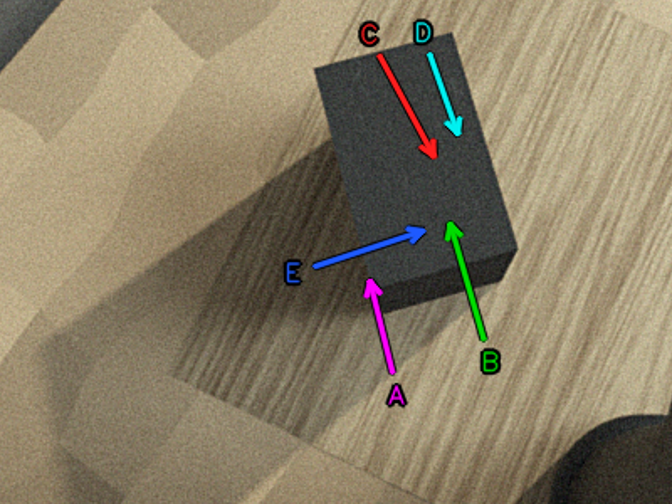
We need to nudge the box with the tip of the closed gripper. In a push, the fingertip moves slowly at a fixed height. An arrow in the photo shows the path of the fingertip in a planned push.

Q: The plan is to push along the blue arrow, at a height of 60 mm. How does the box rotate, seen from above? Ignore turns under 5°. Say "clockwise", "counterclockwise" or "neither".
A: counterclockwise
